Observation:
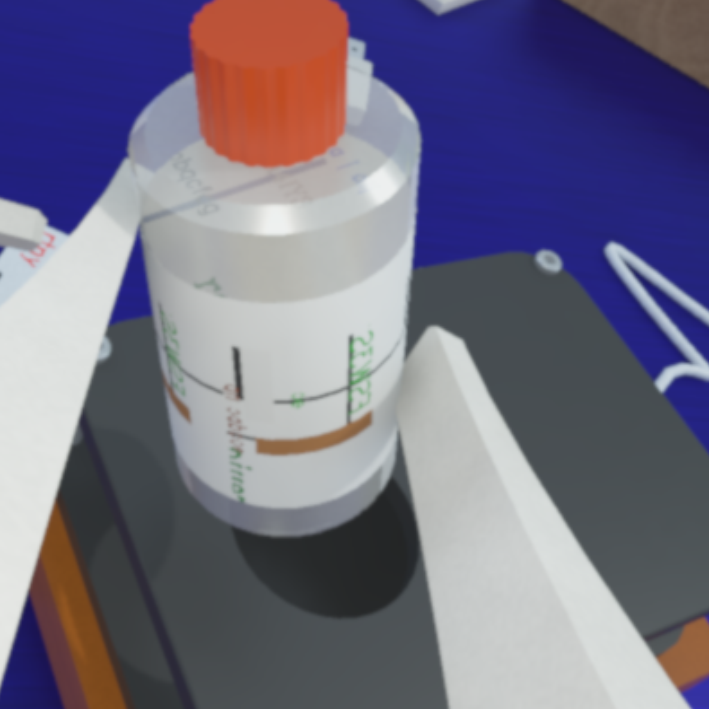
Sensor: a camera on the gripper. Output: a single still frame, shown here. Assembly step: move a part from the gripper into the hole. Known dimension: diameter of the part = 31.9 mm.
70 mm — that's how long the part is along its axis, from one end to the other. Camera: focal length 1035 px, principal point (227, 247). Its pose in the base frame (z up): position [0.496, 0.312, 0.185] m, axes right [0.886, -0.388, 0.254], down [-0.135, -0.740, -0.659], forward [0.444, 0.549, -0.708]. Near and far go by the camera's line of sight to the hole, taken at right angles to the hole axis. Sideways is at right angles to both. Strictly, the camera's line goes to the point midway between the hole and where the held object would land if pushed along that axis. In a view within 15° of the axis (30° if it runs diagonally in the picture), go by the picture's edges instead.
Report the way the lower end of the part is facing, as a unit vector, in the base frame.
[0.25, -0.20, -0.95]
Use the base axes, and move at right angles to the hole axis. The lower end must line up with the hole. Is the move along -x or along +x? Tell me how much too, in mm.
+x, 14.9 mm
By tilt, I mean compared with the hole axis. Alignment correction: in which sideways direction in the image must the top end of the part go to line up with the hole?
Right
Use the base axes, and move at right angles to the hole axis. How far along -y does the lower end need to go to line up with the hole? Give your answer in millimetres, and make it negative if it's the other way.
+3.0
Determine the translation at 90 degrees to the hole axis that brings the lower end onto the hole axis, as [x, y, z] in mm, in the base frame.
[14.9, -3.0, 0.0]
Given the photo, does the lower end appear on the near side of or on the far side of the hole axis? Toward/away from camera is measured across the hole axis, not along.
Near side
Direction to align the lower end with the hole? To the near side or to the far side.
Far side
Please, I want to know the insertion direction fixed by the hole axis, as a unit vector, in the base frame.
[0.00, 0.00, -1.00]
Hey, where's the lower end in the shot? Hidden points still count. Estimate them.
(285, 447)
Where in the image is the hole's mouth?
(325, 520)
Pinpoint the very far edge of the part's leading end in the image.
(325, 382)
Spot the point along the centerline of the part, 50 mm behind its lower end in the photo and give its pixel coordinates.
(274, 183)
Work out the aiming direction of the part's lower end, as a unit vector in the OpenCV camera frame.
[0.06, 0.73, 0.68]
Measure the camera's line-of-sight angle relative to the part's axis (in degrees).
36°
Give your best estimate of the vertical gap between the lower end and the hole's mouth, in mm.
24.9 mm
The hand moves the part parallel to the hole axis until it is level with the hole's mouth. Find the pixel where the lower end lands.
(240, 527)
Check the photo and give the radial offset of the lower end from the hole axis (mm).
15.3 mm
